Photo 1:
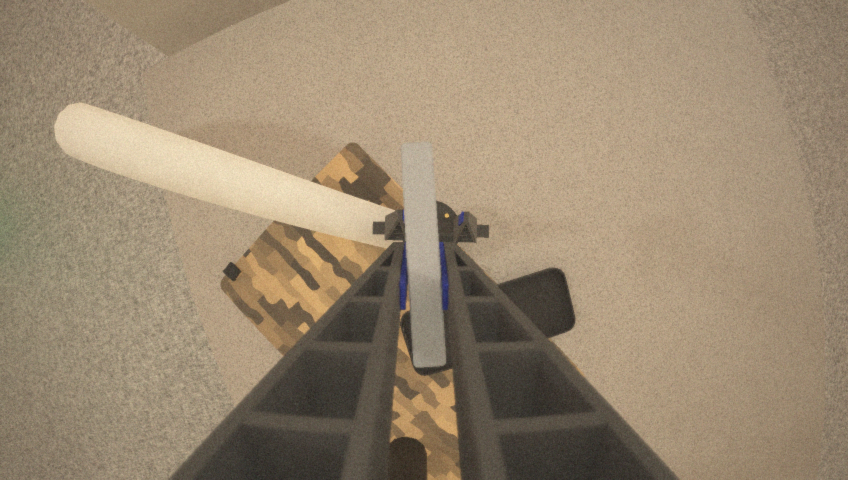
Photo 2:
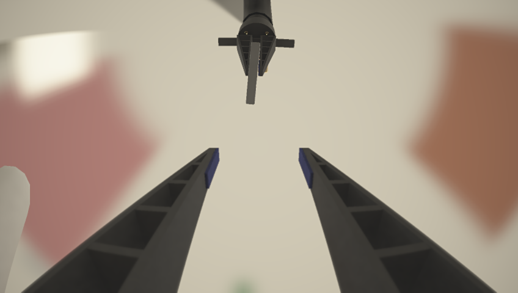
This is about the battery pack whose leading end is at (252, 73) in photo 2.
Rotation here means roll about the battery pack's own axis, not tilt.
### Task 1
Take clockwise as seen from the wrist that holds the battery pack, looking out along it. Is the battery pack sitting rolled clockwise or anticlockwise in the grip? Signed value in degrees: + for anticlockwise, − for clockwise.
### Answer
4
